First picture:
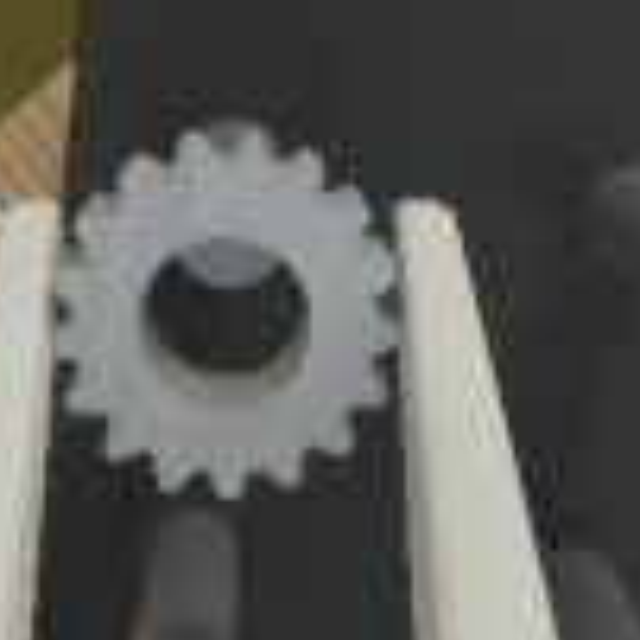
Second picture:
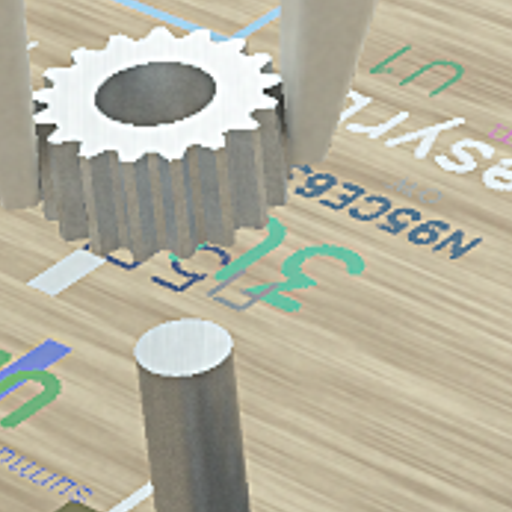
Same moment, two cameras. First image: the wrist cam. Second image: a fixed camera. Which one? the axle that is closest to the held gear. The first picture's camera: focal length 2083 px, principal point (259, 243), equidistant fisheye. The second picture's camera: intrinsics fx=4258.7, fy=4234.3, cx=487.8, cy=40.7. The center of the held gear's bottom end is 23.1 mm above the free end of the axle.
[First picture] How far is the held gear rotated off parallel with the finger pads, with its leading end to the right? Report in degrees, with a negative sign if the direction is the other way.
0

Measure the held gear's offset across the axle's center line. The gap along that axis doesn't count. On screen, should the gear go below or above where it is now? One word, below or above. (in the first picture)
above

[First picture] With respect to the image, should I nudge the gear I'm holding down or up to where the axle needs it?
up
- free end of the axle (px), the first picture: (229, 228)
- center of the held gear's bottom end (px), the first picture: (227, 296)
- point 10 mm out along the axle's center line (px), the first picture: (228, 243)
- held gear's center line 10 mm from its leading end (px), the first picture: (225, 317)
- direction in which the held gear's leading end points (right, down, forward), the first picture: [0.00, -0.14, 0.99]
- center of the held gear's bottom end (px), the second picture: (167, 191)
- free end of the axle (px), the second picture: (183, 347)
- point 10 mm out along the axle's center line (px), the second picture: (174, 275)
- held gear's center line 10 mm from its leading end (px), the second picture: (158, 116)
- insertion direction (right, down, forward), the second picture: [0.06, 0.85, 0.52]
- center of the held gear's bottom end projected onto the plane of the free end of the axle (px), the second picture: (187, 359)
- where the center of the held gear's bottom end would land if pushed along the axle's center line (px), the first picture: (231, 255)

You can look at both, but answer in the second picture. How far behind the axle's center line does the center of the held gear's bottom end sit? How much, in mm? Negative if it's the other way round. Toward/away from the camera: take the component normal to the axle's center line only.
-2.5

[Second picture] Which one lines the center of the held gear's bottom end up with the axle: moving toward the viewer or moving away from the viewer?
away

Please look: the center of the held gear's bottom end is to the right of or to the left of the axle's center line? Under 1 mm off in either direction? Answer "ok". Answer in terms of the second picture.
ok
